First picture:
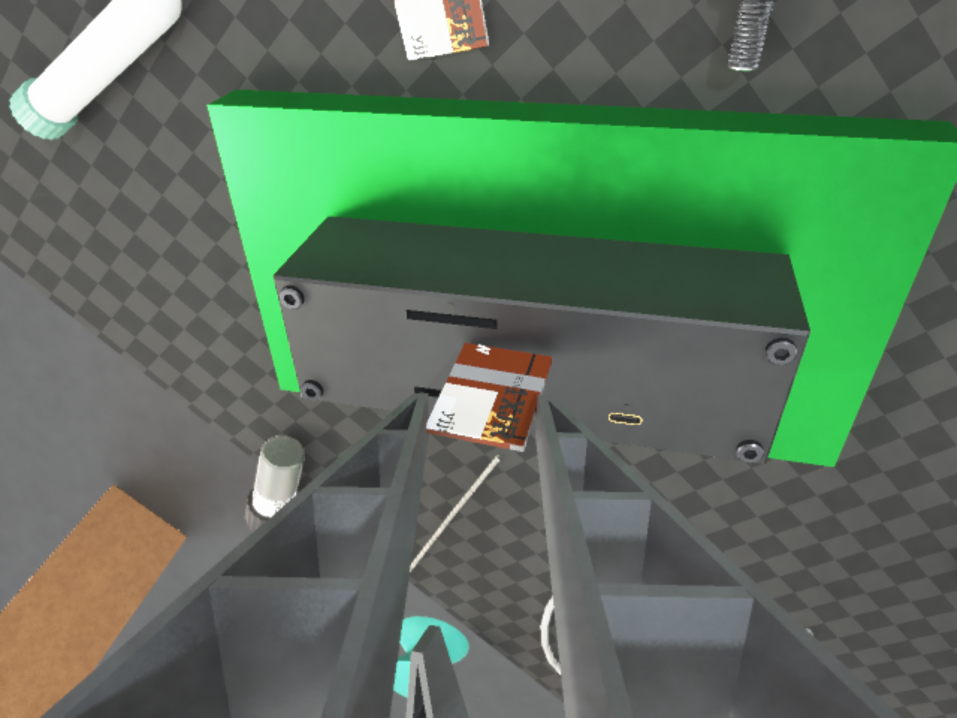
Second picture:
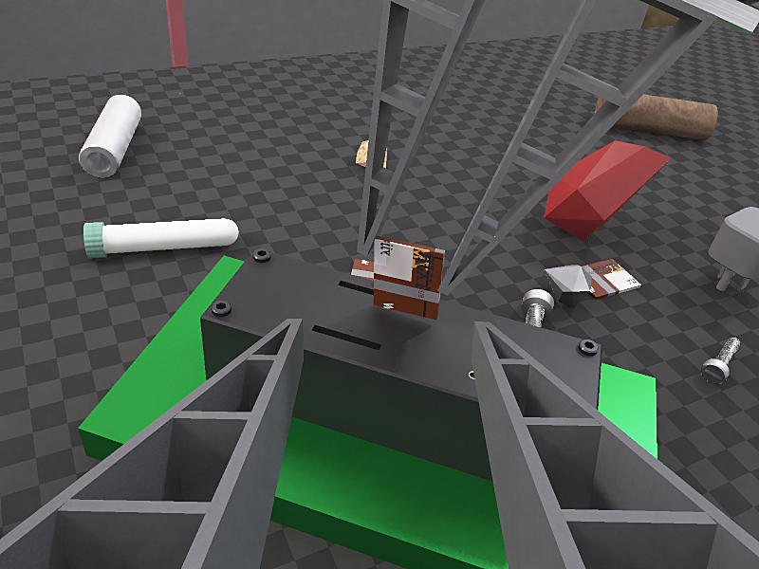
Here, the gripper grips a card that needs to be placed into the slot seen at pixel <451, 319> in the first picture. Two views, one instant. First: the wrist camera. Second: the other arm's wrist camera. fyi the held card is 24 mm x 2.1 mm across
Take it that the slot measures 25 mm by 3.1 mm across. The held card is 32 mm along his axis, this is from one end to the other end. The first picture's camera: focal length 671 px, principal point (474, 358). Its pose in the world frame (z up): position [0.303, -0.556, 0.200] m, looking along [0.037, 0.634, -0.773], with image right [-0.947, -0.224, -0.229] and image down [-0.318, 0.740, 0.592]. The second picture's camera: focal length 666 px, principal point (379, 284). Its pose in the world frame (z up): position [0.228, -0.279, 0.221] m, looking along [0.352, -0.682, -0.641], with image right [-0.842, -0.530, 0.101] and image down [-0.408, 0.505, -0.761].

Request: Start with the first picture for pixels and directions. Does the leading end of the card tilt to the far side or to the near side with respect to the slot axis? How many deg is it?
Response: Near side, 5.7°
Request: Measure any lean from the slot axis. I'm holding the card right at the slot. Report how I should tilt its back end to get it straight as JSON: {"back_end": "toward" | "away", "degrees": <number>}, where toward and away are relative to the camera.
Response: {"back_end": "toward", "degrees": 5.7}
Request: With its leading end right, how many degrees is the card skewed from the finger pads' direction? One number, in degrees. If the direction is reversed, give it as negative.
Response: +15.5
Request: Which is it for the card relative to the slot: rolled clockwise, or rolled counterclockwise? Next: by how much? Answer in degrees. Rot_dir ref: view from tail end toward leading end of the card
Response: 0.0°
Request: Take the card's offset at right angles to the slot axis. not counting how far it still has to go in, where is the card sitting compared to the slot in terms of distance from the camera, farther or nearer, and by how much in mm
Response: farther, 2 mm
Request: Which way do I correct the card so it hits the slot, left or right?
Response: left
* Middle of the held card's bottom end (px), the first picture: (507, 352)
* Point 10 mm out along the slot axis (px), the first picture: (441, 340)
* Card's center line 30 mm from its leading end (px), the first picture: (475, 433)
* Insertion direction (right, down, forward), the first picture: [0.23, -0.59, 0.77]
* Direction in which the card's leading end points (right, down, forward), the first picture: [0.29, -0.65, 0.71]
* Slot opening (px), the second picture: (370, 291)
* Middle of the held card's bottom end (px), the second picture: (405, 311)
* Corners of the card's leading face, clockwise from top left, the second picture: (375, 301), (437, 316), (436, 320), (373, 305)
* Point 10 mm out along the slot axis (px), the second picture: (372, 271)
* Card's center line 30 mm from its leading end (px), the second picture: (409, 248)
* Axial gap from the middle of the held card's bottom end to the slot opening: 2 mm
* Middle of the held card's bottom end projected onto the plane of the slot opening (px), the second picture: (404, 314)
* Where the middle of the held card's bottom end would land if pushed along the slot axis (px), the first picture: (509, 347)
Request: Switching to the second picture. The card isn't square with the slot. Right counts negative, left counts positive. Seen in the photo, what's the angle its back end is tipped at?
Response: 4.5°
